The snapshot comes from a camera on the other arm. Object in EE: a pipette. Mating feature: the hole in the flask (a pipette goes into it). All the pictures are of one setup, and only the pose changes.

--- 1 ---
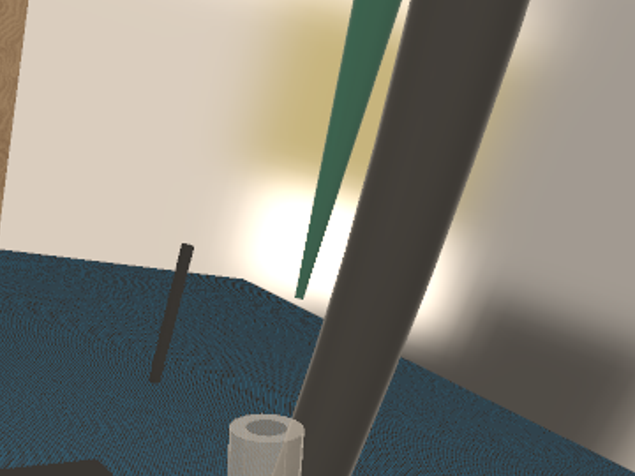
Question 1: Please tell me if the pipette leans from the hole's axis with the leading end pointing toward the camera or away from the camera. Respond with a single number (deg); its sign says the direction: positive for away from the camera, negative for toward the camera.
-7.0
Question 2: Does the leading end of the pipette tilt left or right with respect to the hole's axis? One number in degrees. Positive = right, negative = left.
-11.4
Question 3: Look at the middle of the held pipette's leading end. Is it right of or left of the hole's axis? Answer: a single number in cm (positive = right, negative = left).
0.49
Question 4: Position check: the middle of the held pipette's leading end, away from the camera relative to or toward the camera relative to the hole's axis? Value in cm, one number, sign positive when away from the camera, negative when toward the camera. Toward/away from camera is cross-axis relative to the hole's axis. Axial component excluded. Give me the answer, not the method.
-0.14
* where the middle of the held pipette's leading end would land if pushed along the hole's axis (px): (290, 431)

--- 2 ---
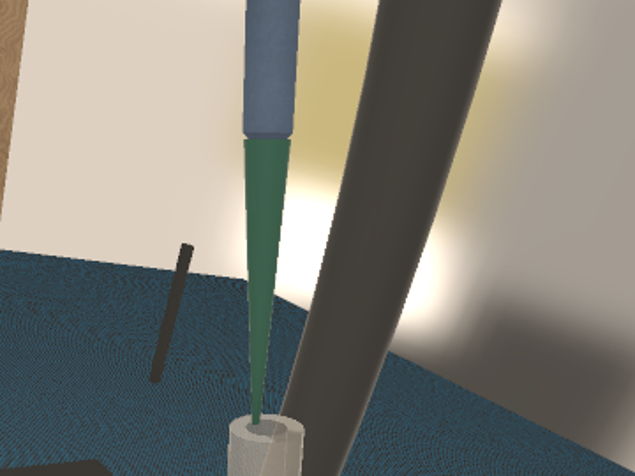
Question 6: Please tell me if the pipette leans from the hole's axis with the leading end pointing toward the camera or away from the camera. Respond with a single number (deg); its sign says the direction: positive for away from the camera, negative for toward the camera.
0.0
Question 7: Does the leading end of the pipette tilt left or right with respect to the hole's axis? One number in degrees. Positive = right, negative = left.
0.0
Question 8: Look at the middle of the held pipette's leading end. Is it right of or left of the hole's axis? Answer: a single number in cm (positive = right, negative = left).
-0.23
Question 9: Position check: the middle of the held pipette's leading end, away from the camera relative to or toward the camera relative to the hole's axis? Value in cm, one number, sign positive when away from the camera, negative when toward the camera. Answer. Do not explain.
0.09
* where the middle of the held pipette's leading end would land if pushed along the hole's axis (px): (255, 425)

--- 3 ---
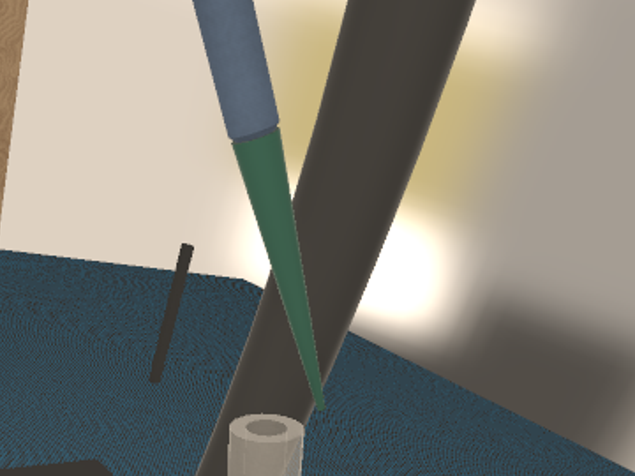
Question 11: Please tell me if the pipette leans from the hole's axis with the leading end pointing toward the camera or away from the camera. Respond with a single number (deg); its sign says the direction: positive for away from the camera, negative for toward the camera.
9.5
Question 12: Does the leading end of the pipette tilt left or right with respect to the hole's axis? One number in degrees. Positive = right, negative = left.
16.3
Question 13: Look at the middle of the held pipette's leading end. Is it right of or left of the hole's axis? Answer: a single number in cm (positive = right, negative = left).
1.10
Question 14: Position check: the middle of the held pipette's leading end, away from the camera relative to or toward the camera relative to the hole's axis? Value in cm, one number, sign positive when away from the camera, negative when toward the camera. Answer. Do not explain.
0.26
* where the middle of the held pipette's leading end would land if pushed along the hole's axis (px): (319, 425)

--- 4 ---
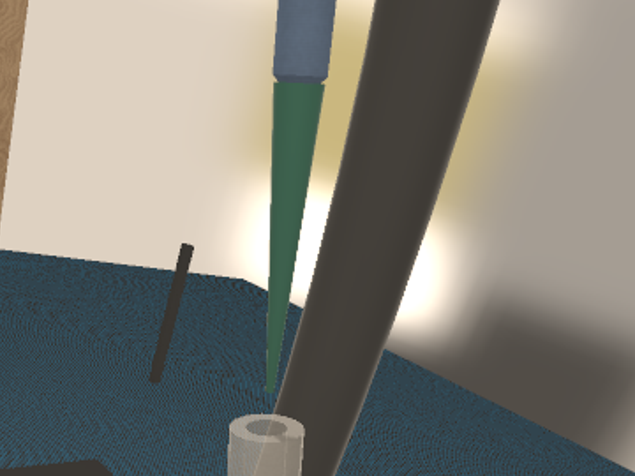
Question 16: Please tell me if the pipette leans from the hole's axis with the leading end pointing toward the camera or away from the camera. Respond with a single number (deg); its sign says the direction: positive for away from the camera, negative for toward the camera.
4.0
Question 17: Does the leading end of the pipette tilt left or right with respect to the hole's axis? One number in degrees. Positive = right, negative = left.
-2.4
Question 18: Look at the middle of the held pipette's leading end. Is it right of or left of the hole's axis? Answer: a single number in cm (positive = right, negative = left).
0.03
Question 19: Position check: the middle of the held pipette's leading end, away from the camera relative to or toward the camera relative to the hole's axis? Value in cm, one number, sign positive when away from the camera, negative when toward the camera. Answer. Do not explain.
-0.21
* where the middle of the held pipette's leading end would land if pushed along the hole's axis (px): (267, 431)
